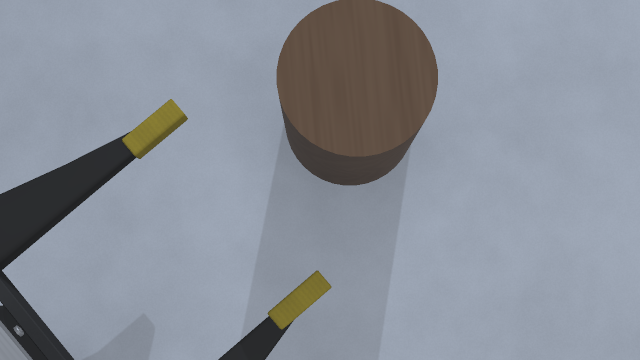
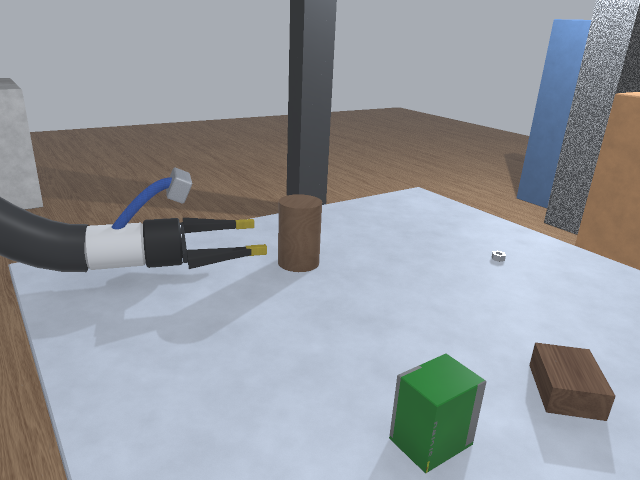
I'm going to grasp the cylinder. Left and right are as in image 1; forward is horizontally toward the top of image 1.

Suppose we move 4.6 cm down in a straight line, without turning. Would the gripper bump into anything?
Yes
